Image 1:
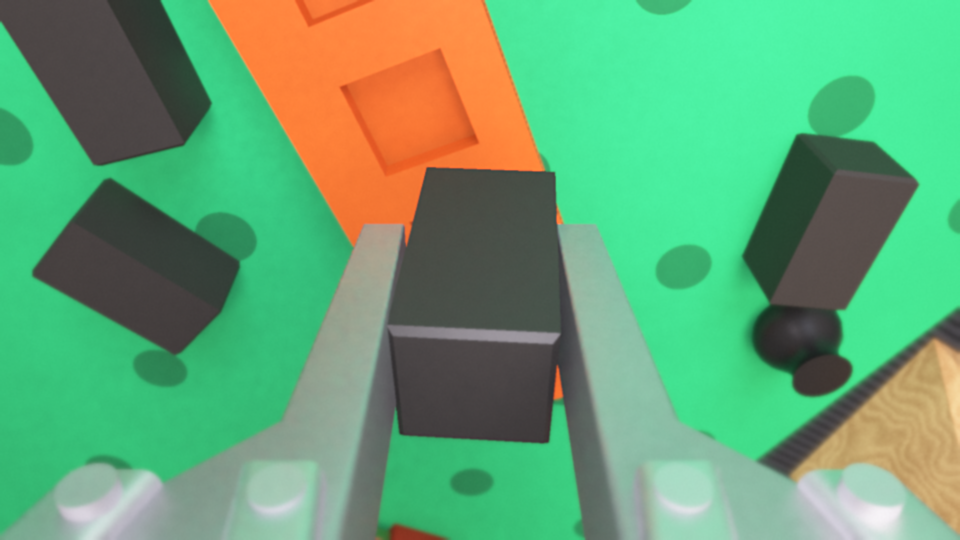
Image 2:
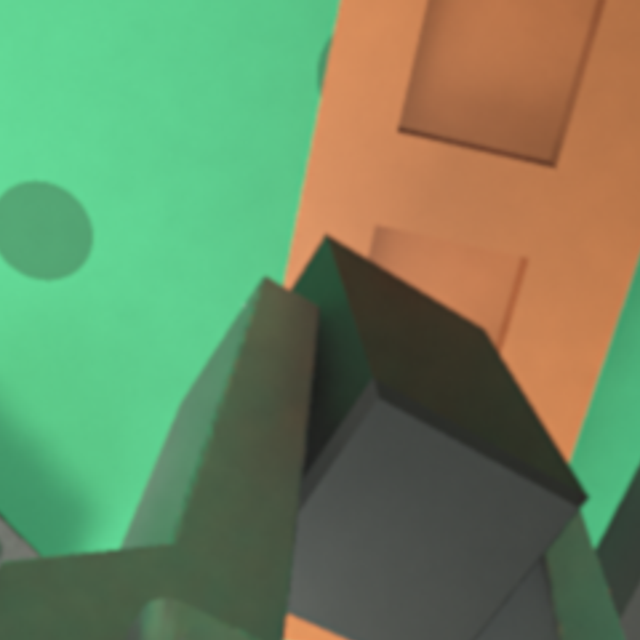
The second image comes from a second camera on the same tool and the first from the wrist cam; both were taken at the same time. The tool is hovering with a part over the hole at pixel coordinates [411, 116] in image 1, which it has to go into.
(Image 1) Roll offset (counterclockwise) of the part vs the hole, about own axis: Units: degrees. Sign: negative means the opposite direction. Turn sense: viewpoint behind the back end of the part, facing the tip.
-20.5
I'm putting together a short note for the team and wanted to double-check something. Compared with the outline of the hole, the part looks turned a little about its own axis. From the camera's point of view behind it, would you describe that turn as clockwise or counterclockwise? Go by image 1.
Clockwise
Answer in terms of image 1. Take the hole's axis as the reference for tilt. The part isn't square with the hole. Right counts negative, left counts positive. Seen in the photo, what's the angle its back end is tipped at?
5.9°
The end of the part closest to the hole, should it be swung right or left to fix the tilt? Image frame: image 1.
It should be swung left.
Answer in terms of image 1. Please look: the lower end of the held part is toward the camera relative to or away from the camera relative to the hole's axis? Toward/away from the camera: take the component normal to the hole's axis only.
Away
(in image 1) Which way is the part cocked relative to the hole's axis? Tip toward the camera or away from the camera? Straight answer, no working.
Toward
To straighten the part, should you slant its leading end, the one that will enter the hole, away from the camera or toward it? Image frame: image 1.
away
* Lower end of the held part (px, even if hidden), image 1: (490, 219)
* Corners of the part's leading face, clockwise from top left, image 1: (433, 169), (549, 173), (542, 265), (437, 260)
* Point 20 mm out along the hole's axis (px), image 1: (406, 158)
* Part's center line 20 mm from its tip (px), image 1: (482, 295)
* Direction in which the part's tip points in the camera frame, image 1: [0.07, -0.62, 0.78]
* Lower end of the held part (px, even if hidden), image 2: (354, 356)
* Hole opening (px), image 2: (433, 315)
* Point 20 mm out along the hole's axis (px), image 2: (444, 366)
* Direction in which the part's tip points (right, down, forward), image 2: [-0.13, -0.44, 0.89]
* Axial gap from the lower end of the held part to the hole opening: 40.3 mm
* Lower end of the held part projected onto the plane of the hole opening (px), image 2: (352, 253)
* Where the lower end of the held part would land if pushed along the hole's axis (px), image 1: (481, 120)
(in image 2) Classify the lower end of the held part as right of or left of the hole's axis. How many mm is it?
10.6 mm left
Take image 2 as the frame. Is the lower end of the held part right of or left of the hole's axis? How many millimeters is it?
10.6 mm left
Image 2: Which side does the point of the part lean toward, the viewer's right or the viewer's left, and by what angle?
The viewer's left, 6.1°
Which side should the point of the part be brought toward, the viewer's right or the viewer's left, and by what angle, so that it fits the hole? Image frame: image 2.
The viewer's right, 6.1°
